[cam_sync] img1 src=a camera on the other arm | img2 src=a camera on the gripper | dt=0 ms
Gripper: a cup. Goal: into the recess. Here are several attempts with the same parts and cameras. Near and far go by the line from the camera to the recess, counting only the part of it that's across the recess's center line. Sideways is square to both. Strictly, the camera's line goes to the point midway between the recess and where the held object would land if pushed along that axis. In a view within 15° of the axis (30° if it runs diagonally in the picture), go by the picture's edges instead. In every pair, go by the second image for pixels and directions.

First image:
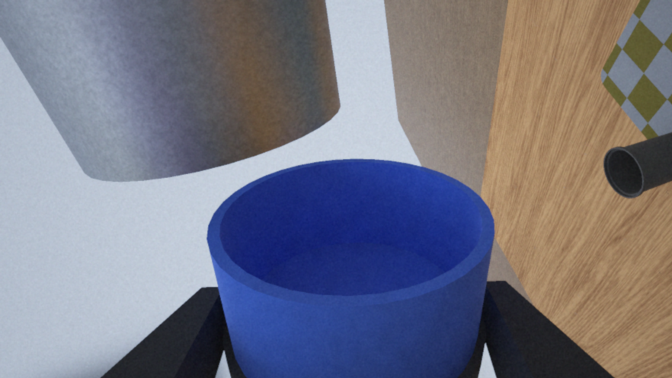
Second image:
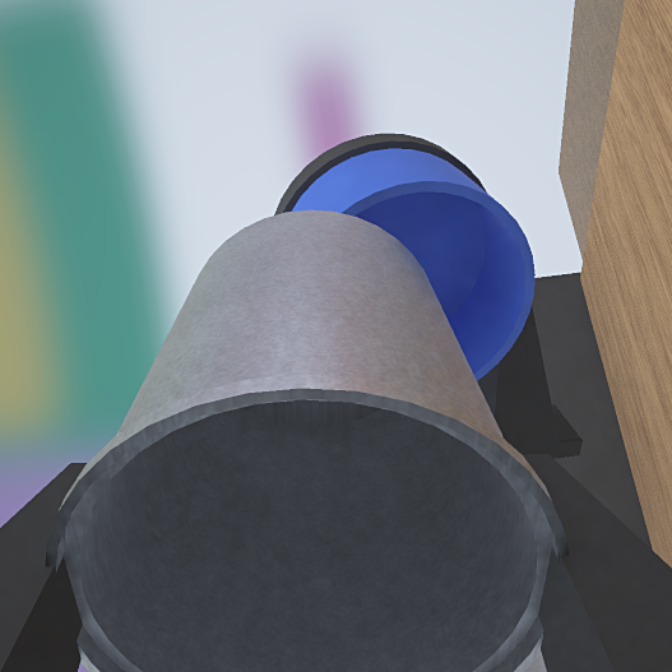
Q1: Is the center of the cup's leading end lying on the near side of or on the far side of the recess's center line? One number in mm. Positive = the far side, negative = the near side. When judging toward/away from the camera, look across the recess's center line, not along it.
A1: -12.5
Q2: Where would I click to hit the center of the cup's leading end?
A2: (313, 329)

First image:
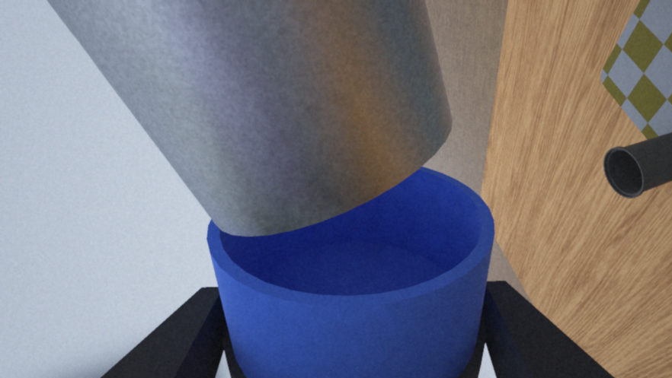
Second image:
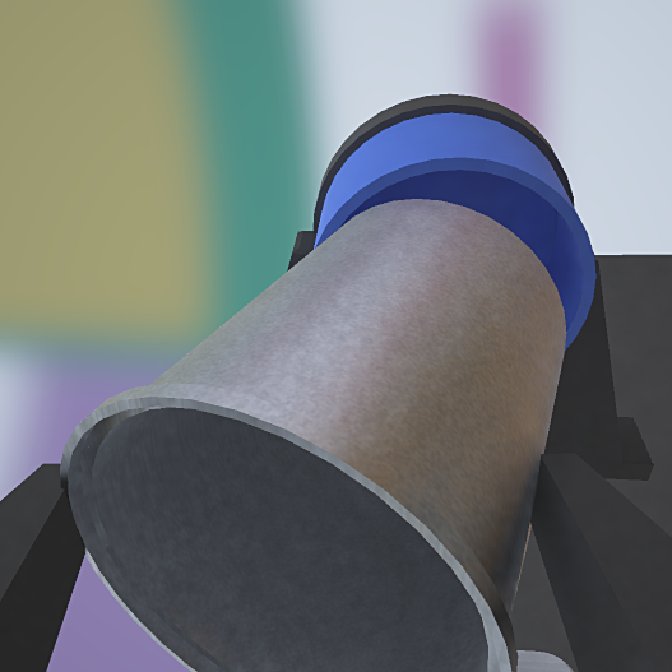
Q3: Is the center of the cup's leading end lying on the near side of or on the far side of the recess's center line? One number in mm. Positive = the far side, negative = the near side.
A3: -1.2
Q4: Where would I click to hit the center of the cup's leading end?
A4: (430, 321)
